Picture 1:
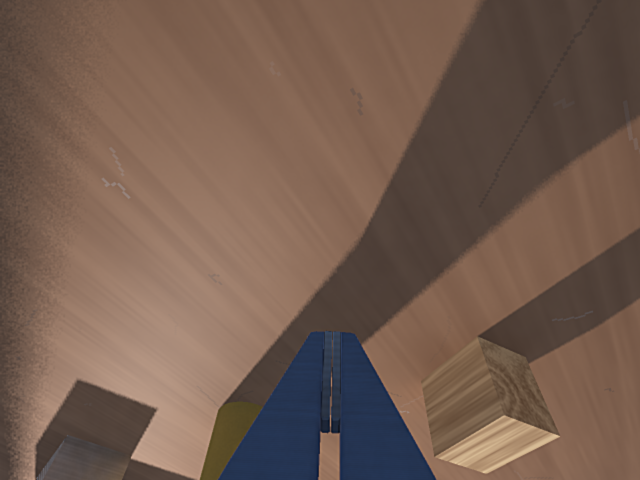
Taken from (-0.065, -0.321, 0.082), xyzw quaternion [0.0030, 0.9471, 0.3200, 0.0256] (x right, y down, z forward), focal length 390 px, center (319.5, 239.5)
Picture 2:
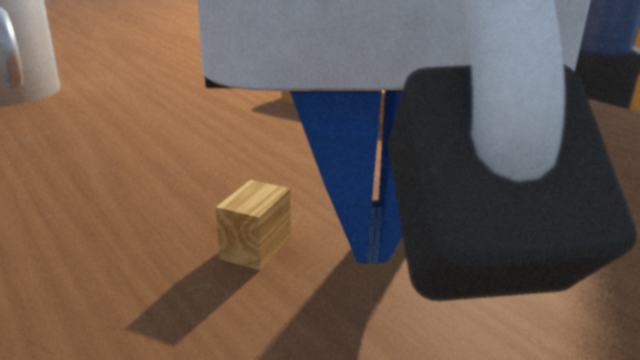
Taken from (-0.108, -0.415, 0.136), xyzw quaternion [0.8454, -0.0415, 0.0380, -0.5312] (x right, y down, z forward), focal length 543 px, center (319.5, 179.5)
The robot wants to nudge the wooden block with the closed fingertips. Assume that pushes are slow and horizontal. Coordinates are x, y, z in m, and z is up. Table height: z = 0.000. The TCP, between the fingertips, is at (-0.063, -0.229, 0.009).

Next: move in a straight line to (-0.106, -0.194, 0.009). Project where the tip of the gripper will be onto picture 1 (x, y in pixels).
(457, 407)

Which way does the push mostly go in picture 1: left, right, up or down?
right

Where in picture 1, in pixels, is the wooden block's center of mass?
(481, 405)

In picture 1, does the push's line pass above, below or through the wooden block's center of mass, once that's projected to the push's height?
Below it

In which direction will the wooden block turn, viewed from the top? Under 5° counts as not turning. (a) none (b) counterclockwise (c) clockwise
b

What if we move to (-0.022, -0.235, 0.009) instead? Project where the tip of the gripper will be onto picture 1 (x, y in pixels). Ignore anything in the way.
(189, 321)

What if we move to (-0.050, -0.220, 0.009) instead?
(291, 357)

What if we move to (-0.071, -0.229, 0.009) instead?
(359, 338)

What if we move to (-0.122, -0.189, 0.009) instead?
(501, 417)
